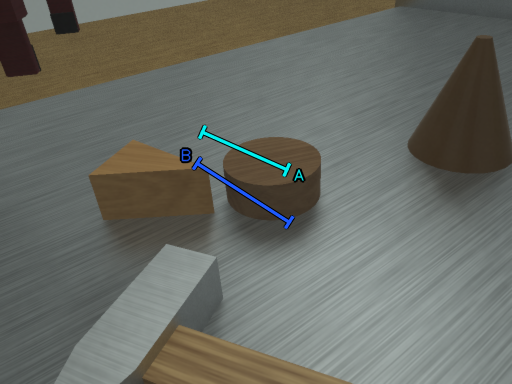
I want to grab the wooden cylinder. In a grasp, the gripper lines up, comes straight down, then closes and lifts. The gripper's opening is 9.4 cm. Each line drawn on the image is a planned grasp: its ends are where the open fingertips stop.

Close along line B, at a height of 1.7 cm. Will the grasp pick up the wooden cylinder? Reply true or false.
false

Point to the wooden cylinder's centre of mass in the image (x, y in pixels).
(272, 175)
